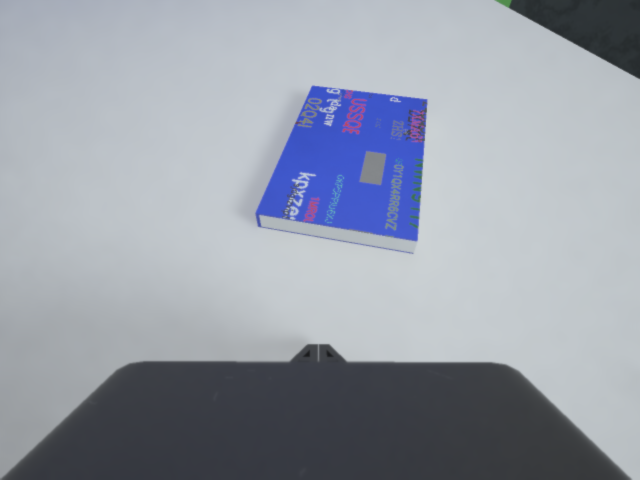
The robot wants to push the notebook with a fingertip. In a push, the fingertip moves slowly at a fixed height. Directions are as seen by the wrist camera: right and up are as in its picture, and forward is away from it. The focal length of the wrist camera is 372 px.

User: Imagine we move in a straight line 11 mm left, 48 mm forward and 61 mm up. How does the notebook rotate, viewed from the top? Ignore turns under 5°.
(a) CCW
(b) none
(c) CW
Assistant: c

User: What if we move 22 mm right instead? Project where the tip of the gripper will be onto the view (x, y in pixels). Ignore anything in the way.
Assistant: (372, 350)

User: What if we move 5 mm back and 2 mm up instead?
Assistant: (318, 349)

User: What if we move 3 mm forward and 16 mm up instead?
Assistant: (318, 309)
